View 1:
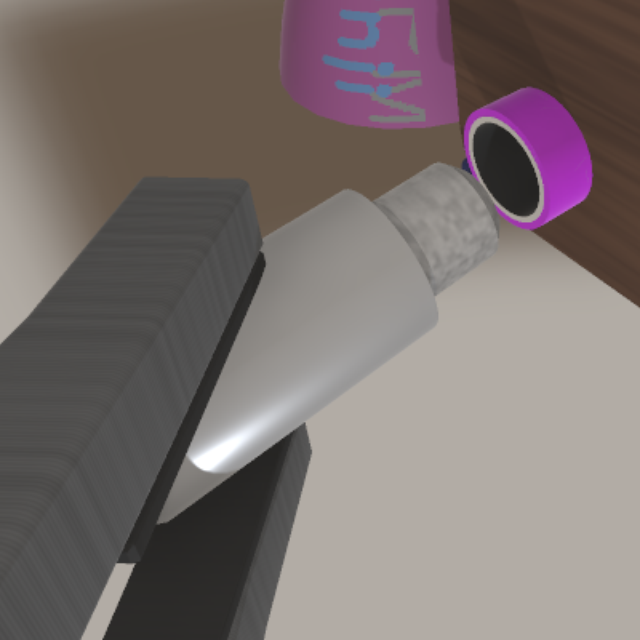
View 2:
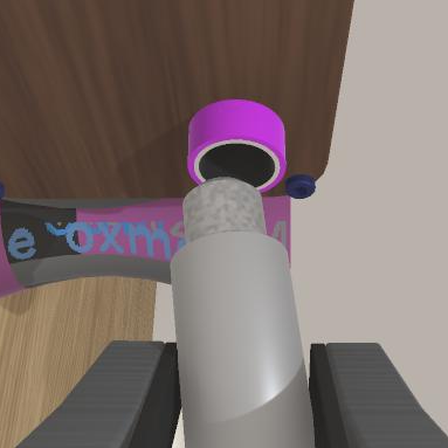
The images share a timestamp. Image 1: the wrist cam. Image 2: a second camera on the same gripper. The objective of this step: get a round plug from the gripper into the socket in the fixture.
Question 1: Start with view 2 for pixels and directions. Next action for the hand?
Tilt the round plug's tail end 6 degrees left, pivoting on its tip. Move the round plug 2.9 mm right and 5.3 mm away from the camera. Then guide it straight in.
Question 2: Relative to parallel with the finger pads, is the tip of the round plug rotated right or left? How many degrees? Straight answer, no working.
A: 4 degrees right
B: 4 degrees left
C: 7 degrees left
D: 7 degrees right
C
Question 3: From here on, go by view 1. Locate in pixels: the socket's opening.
[505, 170]
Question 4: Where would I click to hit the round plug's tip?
[475, 201]
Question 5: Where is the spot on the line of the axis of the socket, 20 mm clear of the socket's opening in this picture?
[386, 233]
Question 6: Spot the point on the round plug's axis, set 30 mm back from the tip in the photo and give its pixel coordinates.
[271, 336]
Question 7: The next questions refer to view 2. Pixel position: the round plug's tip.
[221, 193]
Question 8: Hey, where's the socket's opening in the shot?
[237, 168]
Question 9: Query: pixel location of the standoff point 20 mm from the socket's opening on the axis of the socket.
[237, 260]
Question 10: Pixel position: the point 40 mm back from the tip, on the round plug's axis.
[246, 409]
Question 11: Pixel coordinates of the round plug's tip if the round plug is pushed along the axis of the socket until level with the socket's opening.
[221, 149]
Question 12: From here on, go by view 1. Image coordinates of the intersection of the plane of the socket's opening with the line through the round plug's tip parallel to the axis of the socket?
[530, 171]
